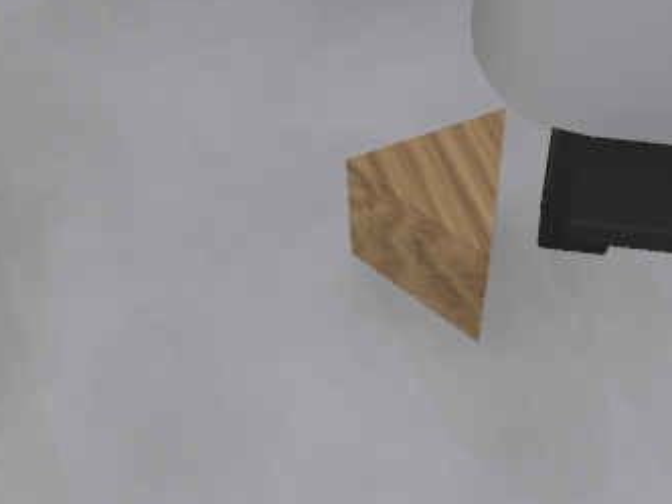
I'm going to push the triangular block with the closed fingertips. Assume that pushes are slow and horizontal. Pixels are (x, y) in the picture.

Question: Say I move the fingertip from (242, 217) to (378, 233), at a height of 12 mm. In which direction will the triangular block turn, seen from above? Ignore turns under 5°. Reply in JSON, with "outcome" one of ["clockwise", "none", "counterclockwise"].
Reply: {"outcome": "none"}
